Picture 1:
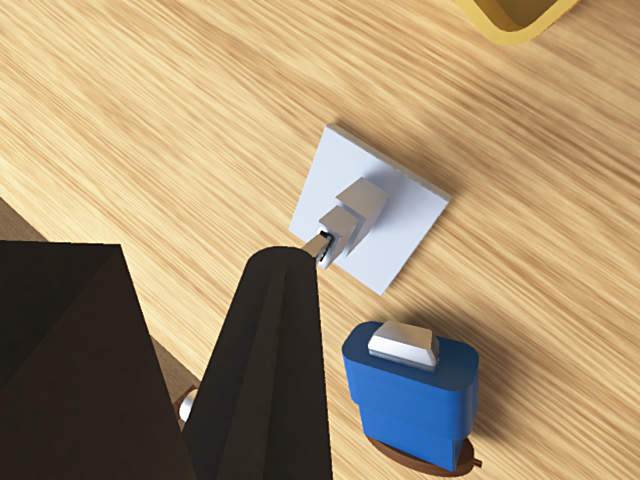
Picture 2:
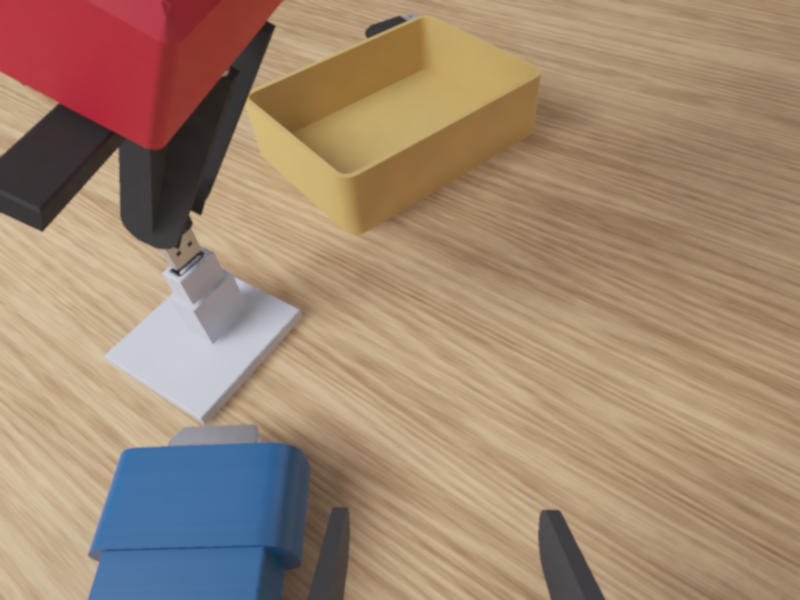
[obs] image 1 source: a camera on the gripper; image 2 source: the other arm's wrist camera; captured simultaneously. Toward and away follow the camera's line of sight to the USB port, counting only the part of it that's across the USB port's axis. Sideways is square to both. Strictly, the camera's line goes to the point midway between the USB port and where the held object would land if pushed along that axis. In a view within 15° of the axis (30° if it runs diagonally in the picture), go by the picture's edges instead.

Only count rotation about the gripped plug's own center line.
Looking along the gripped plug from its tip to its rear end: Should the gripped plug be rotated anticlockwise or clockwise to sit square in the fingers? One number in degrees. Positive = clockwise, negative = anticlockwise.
19
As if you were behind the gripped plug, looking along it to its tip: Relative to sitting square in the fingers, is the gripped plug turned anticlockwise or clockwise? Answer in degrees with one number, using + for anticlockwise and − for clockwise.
-19
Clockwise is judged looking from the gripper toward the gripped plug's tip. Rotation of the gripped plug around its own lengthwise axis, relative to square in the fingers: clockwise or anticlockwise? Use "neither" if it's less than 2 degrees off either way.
clockwise
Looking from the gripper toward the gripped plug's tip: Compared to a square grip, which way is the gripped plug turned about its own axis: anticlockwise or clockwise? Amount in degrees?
19 degrees clockwise
